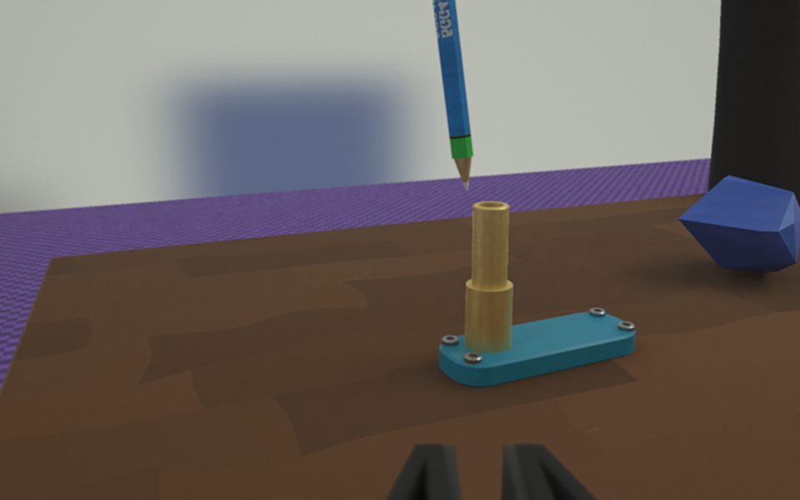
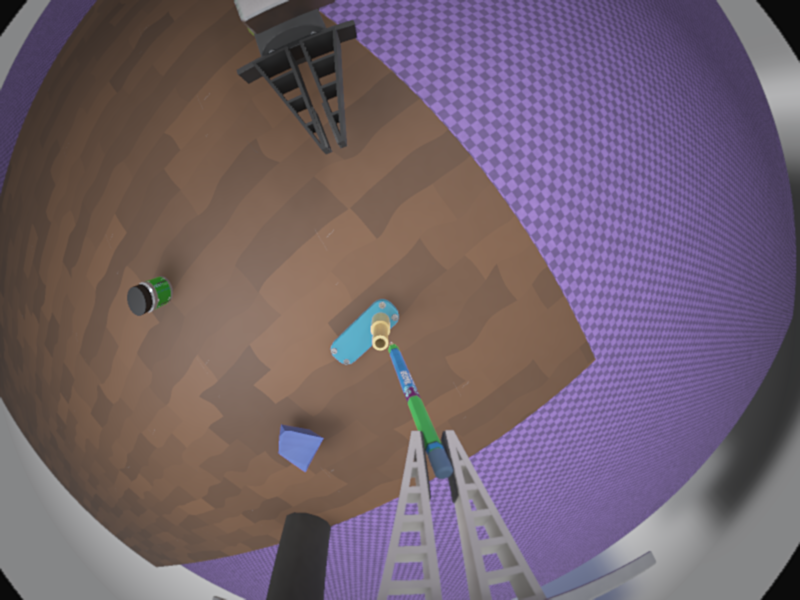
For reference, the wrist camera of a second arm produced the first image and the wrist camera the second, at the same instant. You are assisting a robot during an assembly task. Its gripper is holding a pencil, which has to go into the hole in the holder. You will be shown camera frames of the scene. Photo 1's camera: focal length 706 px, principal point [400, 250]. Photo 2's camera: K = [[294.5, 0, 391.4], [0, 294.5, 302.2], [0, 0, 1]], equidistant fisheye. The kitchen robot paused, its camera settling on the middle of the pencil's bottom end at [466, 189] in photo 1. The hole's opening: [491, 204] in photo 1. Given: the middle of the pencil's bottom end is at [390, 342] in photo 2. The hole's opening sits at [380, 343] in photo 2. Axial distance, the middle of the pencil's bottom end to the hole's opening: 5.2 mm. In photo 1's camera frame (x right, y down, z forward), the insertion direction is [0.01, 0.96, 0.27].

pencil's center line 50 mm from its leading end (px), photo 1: [447, 32]
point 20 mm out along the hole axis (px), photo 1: [492, 144]
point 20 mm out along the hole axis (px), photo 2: [380, 355]
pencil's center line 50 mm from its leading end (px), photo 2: [404, 376]
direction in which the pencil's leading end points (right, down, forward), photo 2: [-0.16, -0.28, 0.95]
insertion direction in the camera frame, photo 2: [-0.03, -0.28, 0.96]
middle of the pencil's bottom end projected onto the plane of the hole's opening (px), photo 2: [390, 339]
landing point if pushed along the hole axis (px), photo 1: [466, 205]

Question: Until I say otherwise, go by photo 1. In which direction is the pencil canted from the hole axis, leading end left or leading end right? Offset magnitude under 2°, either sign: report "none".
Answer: right

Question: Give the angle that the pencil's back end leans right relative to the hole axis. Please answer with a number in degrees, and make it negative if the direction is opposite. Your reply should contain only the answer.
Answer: -7.5

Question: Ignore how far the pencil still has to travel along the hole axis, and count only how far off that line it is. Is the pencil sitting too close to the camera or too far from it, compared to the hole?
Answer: Too close

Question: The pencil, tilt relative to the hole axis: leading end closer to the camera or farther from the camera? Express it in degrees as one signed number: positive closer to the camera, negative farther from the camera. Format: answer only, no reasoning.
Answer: +2.3

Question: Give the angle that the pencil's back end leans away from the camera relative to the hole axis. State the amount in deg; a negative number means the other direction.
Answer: +2.3

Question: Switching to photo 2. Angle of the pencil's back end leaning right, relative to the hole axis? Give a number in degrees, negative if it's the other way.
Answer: +7.8

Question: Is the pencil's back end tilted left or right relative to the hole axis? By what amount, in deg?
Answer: right, 7.8°
